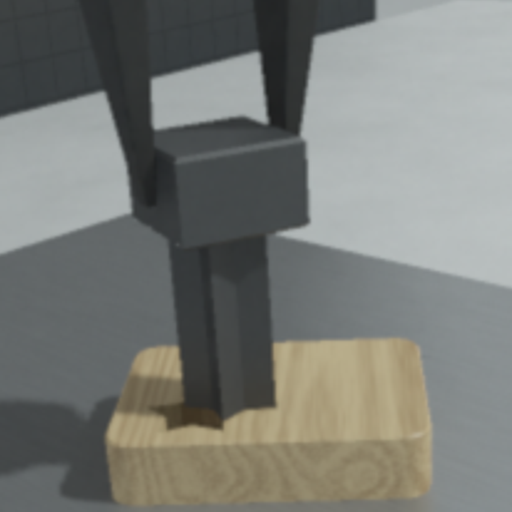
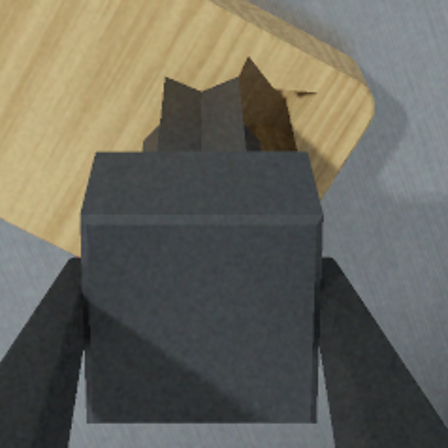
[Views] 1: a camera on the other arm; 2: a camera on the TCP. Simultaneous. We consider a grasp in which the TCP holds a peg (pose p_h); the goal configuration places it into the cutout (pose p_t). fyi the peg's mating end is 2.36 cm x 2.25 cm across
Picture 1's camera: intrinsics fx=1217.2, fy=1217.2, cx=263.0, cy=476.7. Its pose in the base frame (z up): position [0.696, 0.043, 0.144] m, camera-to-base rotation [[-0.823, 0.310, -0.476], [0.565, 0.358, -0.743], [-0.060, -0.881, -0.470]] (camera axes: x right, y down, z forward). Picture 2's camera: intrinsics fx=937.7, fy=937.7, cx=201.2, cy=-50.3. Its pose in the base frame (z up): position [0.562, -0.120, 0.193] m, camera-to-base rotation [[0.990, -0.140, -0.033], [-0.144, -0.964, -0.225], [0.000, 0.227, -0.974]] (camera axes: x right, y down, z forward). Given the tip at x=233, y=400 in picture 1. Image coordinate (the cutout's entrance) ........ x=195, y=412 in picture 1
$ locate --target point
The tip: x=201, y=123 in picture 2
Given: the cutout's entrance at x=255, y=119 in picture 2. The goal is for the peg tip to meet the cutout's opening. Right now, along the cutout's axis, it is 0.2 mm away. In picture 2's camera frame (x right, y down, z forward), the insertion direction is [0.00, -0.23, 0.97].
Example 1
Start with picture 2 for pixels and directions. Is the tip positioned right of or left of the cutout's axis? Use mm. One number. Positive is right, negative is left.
-11

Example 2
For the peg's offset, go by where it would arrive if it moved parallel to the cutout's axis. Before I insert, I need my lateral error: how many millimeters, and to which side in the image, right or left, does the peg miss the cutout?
11 mm, left

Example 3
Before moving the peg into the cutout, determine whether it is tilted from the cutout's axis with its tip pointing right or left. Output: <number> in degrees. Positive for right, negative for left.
0

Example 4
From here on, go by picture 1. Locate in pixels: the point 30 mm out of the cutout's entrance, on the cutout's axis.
x=184, y=298

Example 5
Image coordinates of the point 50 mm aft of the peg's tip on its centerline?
x=217, y=205

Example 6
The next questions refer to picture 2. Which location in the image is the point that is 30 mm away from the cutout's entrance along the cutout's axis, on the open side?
x=265, y=190

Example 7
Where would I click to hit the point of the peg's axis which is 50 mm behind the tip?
x=201, y=259

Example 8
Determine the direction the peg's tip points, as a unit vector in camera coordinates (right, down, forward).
[0.00, -0.23, 0.97]

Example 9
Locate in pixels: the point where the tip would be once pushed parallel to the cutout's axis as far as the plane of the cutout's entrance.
x=201, y=123

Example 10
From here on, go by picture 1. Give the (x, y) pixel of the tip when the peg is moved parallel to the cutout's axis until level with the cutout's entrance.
x=233, y=401
